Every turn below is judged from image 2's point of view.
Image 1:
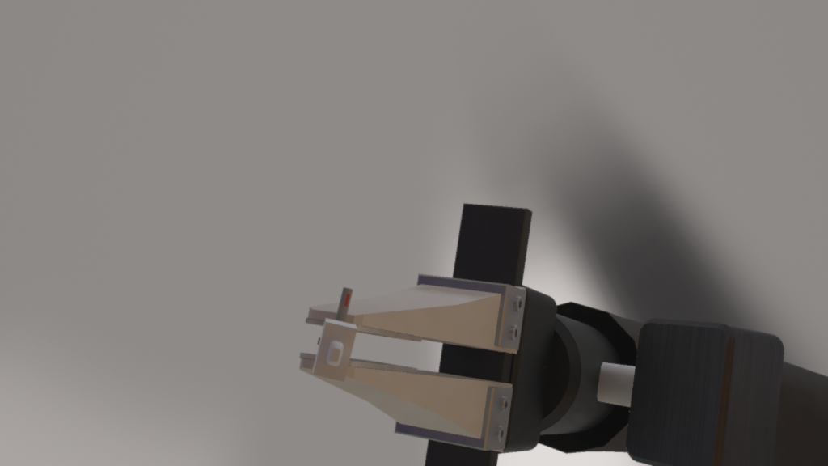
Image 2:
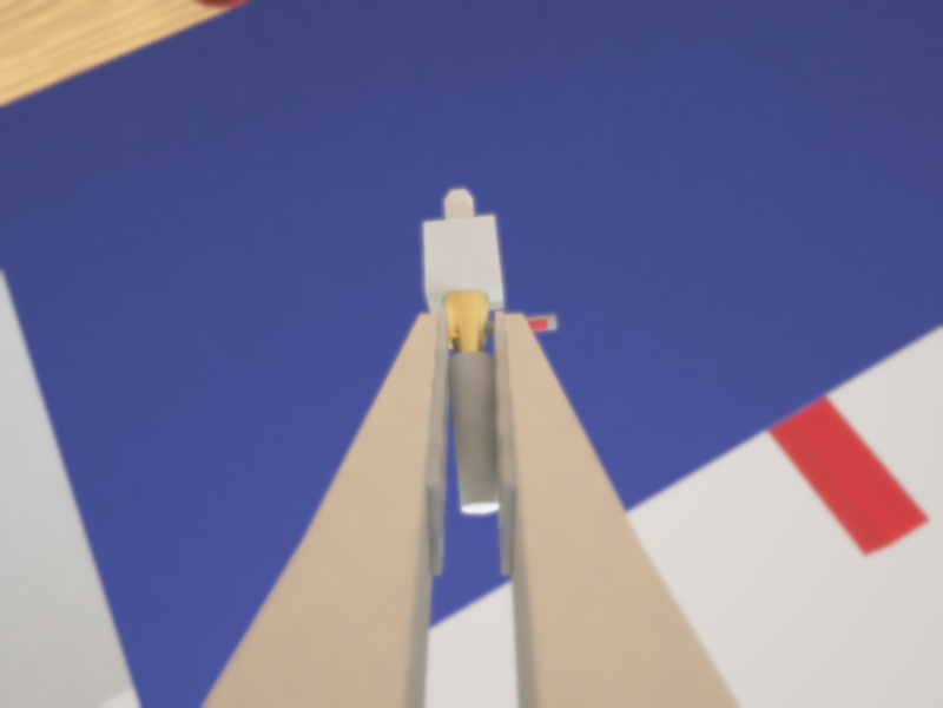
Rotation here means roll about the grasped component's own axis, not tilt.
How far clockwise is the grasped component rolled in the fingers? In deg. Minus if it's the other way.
-5

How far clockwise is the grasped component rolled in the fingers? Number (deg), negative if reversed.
-5
